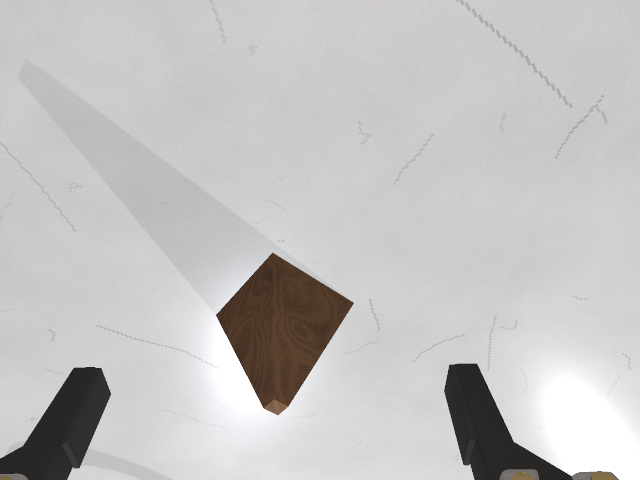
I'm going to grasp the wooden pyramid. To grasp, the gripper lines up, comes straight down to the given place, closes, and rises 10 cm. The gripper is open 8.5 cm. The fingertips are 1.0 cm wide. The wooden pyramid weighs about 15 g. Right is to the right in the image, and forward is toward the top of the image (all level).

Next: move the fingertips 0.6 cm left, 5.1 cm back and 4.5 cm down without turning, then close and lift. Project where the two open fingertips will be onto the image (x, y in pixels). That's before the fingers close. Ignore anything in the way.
(166, 375) and (386, 373)

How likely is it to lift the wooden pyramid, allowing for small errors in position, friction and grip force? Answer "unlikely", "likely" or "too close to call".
unlikely

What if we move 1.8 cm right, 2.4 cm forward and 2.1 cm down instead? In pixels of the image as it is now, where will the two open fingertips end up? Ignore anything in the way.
(181, 254) and (511, 251)

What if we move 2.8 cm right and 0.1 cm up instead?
(217, 384) and (560, 381)

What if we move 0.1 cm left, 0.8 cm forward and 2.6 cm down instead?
(129, 290) and (426, 287)

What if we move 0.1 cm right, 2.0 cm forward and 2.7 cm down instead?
(129, 252) and (439, 249)
